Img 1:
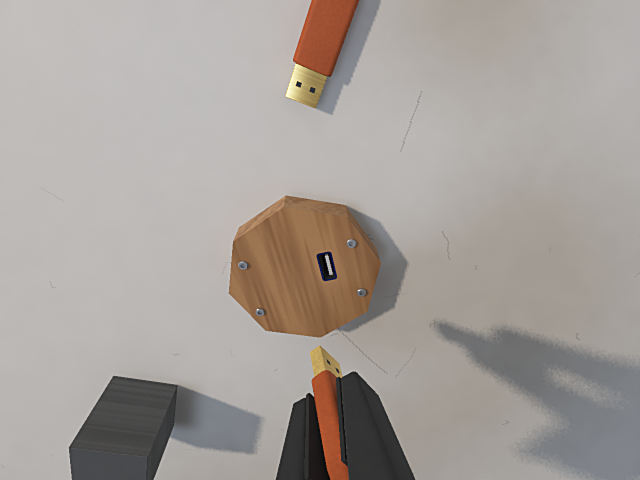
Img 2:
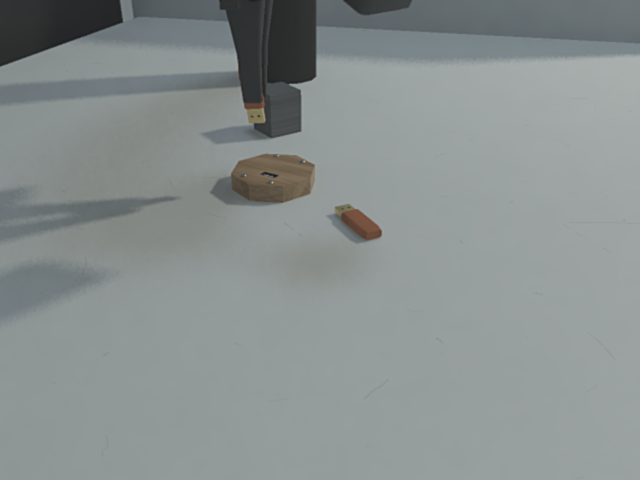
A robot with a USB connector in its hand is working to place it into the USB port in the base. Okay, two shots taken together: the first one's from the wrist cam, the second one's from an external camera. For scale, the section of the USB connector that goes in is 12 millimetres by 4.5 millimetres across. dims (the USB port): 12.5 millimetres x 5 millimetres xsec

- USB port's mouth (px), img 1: x=326, y=266
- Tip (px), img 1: x=324, y=357
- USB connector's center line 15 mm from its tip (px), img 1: x=332, y=392
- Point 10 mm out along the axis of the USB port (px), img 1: x=327, y=279
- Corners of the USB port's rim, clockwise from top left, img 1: x=317, y=255, x=329, y=252, x=335, y=277, x=324, y=279
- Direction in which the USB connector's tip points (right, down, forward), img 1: [-0.17, -0.44, 0.88]
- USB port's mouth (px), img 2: x=269, y=174
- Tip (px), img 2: x=257, y=121
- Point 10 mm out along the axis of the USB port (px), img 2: x=269, y=162
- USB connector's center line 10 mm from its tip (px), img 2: x=255, y=109
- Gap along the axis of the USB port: 0.039 m
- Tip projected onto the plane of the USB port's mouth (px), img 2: x=259, y=169
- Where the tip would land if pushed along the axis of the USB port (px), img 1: x=322, y=292
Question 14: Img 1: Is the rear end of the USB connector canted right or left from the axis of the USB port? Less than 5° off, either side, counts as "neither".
Right
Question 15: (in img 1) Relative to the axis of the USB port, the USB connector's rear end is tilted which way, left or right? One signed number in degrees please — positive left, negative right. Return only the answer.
-8
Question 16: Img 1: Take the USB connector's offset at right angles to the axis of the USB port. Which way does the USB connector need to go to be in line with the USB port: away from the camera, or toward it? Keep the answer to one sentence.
It needs to go toward the camera.
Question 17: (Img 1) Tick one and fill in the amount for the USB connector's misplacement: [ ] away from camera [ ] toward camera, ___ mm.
Away from camera, 13 mm
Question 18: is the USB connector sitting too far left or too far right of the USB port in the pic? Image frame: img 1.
too far left
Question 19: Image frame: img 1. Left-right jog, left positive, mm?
-2 mm
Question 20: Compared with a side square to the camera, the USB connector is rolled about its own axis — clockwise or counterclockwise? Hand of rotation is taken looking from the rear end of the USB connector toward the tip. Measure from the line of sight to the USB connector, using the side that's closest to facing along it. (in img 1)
Counterclockwise
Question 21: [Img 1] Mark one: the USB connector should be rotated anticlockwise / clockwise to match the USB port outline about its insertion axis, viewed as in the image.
clockwise
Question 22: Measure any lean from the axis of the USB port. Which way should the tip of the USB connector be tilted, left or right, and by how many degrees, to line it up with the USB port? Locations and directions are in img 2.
Left, 6 degrees
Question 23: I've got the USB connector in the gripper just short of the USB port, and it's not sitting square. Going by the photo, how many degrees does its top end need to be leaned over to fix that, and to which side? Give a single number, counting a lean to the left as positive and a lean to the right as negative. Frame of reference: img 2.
-6°
